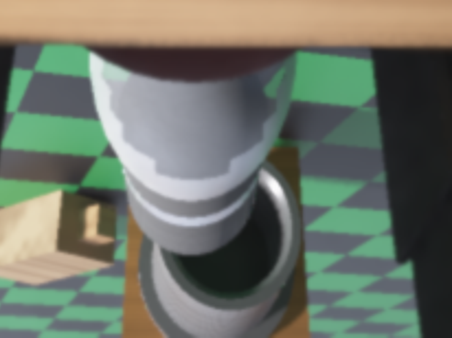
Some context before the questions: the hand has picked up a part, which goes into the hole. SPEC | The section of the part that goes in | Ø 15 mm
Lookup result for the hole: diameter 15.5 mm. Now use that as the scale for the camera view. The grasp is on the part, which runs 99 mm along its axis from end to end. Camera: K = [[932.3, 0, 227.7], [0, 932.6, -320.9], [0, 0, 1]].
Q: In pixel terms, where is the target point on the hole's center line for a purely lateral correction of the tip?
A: [248, 168]
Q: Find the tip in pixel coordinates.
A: [192, 182]
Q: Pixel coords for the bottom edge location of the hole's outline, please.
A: [229, 291]
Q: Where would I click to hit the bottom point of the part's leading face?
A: [190, 252]
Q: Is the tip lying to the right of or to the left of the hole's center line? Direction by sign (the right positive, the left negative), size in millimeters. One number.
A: -6.5
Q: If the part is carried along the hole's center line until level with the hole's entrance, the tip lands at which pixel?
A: [180, 237]
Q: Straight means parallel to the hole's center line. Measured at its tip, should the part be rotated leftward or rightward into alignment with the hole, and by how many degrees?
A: Leftward, 3°
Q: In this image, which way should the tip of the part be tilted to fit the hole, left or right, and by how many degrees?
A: Left, 3 degrees
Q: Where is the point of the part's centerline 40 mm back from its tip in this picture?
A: [194, 36]
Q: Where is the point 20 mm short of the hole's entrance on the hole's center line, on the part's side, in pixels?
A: [244, 178]
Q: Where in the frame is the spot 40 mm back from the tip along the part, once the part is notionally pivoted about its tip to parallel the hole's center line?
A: [222, 35]
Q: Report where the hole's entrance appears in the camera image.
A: [229, 224]
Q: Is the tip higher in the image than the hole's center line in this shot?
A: No
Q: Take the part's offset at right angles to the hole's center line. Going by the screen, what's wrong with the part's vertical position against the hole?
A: It's low
